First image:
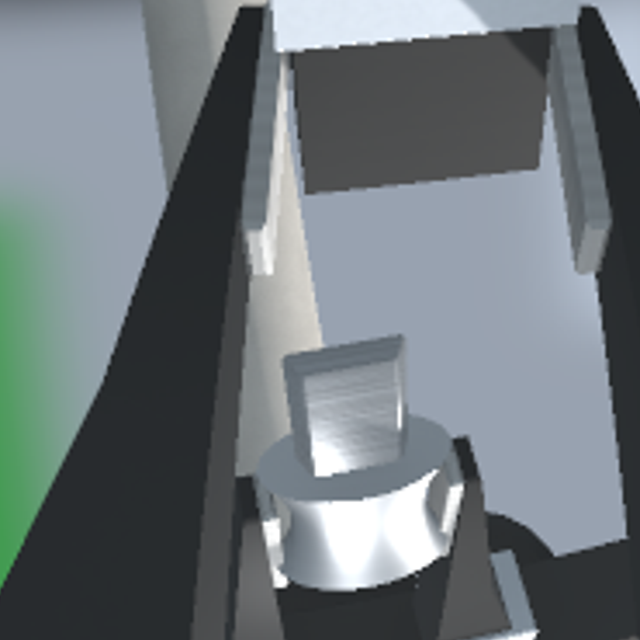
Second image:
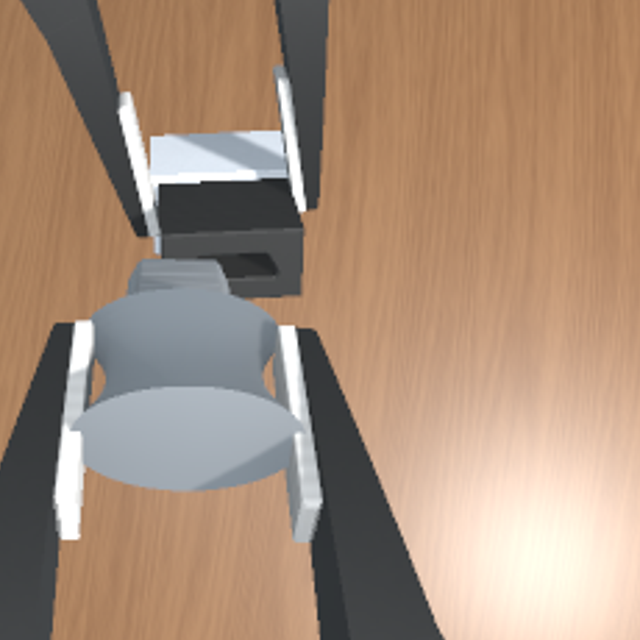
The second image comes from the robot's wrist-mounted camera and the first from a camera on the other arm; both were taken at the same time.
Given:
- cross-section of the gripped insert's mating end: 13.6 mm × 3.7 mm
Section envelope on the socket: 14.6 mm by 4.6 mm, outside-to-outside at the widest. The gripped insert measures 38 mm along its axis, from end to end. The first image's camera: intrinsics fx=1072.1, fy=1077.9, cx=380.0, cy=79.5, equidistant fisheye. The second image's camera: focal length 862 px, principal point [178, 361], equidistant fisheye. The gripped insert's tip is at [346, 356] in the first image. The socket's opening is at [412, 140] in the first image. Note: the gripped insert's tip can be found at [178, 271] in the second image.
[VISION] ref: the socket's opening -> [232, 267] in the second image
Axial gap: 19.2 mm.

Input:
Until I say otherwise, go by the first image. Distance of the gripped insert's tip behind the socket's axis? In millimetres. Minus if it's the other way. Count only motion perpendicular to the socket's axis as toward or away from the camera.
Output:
-13
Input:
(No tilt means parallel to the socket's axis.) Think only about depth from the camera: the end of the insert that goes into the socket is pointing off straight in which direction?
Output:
Away from the camera
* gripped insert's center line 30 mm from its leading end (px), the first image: [359, 512]
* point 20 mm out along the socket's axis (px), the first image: [411, 268]
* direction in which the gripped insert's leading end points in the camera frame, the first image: [-0.03, -0.83, -0.55]
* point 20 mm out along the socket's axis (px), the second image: [243, 340]
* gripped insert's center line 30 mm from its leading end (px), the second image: [185, 394]
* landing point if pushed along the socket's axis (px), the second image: [174, 206]
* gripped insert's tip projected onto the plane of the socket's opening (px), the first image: [339, 235]
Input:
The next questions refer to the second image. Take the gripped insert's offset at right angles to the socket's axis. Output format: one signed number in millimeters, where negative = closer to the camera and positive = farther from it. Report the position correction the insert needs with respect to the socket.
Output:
12
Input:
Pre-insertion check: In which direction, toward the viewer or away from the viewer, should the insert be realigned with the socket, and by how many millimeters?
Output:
Away from the viewer, 12 mm
